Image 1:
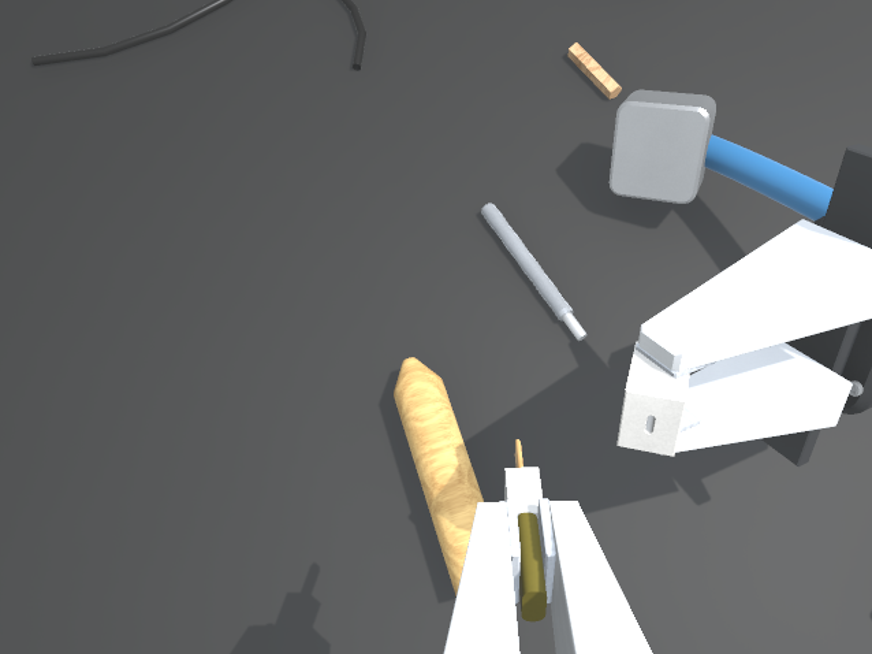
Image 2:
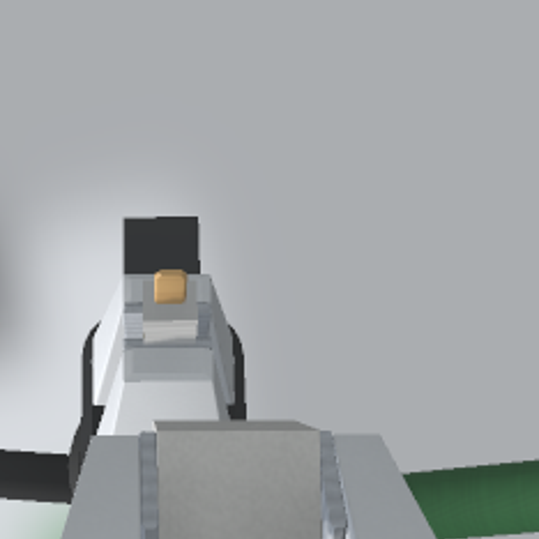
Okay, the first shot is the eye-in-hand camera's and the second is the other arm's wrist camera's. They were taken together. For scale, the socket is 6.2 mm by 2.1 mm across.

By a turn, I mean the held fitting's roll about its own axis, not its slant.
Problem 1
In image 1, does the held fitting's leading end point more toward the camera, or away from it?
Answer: Away
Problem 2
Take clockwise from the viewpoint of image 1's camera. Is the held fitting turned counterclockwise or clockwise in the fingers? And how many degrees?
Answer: 0°
